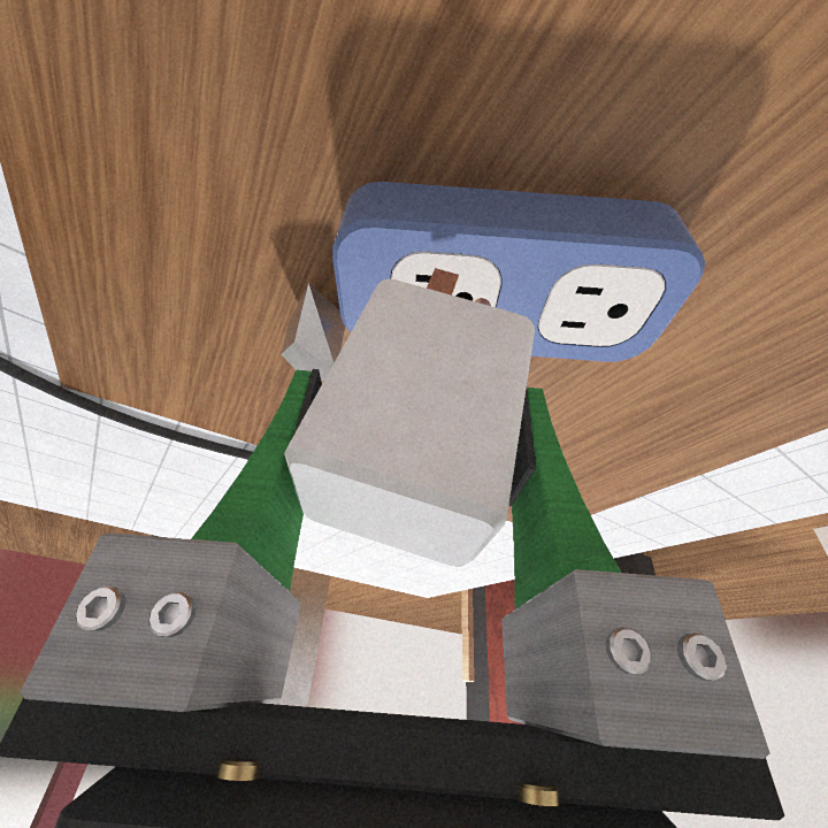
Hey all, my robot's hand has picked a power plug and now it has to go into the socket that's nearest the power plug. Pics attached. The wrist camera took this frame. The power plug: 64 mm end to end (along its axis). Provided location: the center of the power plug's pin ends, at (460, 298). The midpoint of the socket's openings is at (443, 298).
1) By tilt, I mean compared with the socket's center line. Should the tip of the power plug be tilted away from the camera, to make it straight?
No
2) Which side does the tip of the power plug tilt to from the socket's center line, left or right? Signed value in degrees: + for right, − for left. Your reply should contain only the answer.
12
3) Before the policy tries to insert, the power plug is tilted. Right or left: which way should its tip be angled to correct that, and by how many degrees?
Left, 12 degrees
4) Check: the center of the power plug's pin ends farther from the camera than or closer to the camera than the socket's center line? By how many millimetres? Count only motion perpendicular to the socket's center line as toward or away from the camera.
8.5 mm closer
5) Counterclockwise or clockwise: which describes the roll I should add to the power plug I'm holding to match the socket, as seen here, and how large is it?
Counterclockwise, 5°.
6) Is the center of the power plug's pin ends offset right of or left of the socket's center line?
Right
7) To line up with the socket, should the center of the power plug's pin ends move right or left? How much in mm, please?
4.8 mm left
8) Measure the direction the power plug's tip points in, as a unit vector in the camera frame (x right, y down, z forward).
[0.27, -0.77, 0.58]
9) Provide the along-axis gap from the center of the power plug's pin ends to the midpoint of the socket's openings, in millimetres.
11.0
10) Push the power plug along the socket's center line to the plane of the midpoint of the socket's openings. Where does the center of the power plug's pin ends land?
(460, 273)
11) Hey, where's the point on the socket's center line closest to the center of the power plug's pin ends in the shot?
(443, 323)
